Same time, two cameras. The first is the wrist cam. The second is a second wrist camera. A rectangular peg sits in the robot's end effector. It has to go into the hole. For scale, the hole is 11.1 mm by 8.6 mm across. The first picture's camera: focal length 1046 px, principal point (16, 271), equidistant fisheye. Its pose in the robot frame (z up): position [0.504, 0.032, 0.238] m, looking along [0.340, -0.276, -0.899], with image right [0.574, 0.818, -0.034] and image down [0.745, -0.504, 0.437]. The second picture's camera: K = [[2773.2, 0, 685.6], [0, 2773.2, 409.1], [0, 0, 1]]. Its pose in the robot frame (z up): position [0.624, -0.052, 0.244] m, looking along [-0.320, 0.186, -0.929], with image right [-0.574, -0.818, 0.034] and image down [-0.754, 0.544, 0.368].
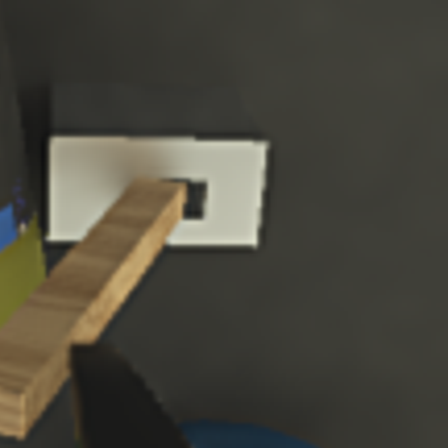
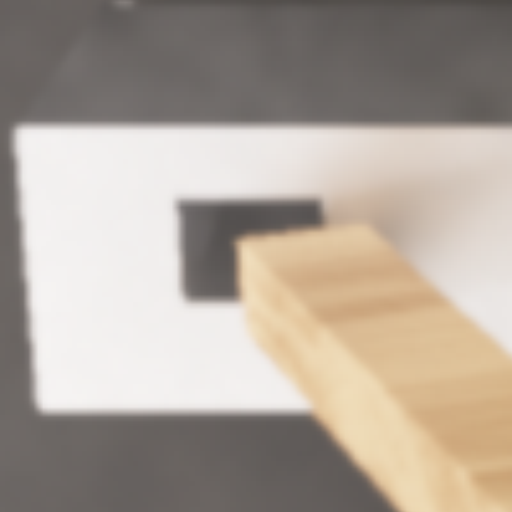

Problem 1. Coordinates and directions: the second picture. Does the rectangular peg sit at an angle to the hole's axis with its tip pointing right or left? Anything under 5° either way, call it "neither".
left
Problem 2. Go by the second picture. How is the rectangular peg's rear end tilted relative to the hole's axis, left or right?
right
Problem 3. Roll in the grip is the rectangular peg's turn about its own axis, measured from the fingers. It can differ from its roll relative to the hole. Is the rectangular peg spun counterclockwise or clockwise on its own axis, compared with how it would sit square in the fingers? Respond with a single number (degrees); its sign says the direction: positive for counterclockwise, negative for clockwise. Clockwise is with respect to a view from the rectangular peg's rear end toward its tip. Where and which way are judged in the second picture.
0
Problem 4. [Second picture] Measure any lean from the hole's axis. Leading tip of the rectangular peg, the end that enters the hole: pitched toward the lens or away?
Away
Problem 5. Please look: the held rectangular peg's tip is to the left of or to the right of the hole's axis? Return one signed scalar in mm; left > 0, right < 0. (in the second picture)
-4
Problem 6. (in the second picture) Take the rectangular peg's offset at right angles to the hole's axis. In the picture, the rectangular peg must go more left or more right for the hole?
More left
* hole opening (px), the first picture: (178, 199)
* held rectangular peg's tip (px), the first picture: (160, 196)
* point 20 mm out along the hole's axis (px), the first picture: (190, 239)
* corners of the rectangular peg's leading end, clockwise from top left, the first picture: (138, 175), (185, 183), (182, 217), (136, 209)
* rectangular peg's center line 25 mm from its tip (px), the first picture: (121, 244)
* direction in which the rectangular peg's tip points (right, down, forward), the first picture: [0.40, -0.41, 0.82]
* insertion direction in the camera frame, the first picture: [0.03, -0.44, 0.90]
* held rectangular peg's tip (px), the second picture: (304, 277)
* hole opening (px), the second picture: (252, 252)
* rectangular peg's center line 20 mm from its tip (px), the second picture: (385, 358)
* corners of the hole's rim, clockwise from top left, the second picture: (176, 199), (323, 198), (327, 305), (183, 306)
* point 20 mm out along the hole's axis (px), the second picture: (220, 342)
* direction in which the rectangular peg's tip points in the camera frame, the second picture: [-0.40, -0.32, 0.86]
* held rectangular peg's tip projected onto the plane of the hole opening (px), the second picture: (306, 269)
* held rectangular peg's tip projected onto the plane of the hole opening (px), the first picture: (159, 192)
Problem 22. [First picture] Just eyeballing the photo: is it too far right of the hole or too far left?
It's too far left.
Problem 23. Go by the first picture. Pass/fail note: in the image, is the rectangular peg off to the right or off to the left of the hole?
Off to the left
